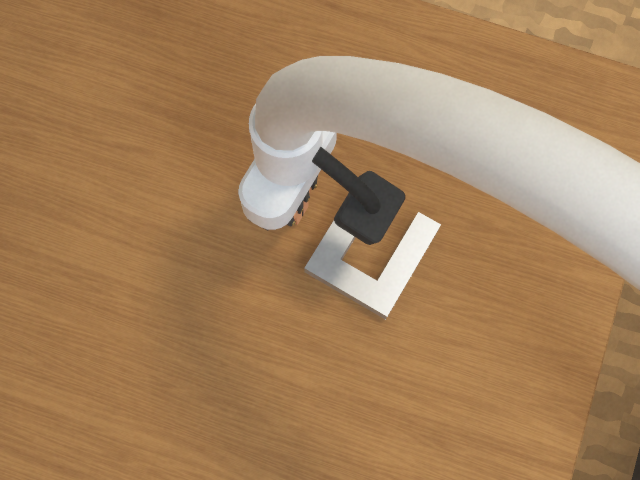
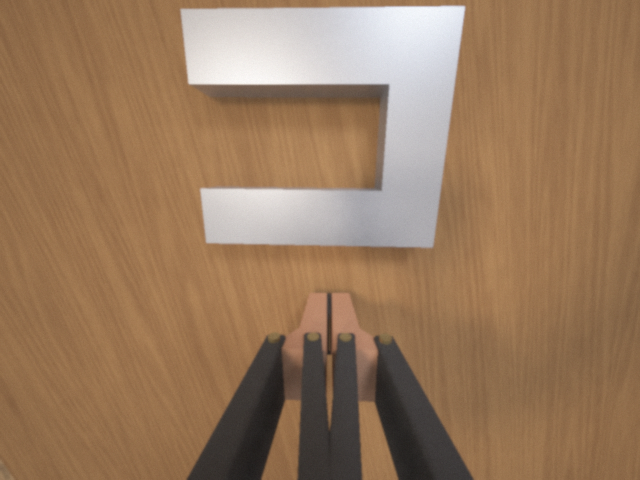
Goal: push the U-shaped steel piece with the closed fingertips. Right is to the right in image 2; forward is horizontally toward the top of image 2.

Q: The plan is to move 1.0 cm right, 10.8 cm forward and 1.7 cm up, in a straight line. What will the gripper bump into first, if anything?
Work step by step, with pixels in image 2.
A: Path of the gripper's tip: [329, 312] to [357, 84]
Height above the table: 0.7 cm to 2.4 cm
After 3.1 cm, a finger hits the U-shaped steel piece at [358, 245].
Answer: The U-shaped steel piece

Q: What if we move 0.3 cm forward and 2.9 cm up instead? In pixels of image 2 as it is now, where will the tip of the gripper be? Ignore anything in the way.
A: [329, 342]

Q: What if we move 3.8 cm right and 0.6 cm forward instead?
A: [399, 303]

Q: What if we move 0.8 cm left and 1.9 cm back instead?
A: [315, 341]

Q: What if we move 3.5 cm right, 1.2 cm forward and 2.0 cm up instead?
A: [405, 313]
